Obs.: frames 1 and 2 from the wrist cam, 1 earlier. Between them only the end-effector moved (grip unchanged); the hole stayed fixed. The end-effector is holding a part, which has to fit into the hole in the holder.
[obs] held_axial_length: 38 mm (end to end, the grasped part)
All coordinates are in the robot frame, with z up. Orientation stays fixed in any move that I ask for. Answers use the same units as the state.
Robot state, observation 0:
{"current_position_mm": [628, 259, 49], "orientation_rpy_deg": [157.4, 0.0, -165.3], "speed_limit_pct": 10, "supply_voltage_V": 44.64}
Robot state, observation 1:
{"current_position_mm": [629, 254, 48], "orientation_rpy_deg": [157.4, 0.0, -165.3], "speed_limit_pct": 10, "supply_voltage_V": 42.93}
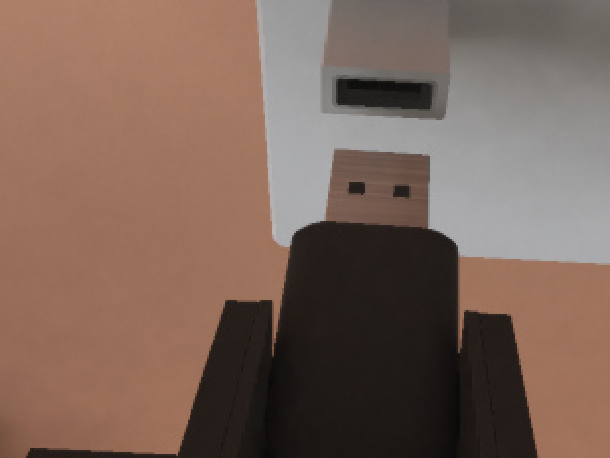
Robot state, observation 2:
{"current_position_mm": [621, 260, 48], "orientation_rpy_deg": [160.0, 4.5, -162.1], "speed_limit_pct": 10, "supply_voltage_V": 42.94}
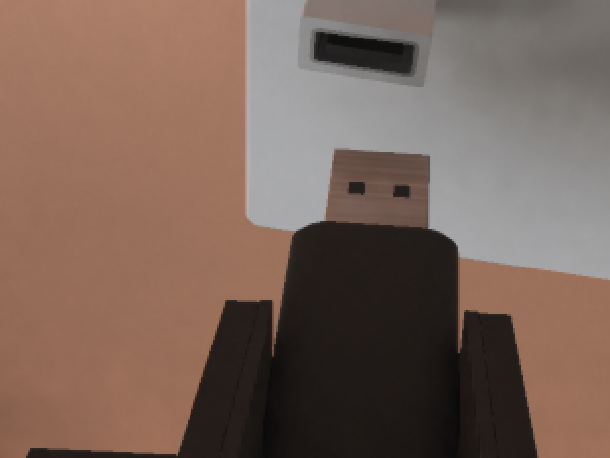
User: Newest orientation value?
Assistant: [160.0, 4.5, -162.1]
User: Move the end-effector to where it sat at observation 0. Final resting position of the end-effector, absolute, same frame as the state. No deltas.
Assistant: [628, 259, 49]
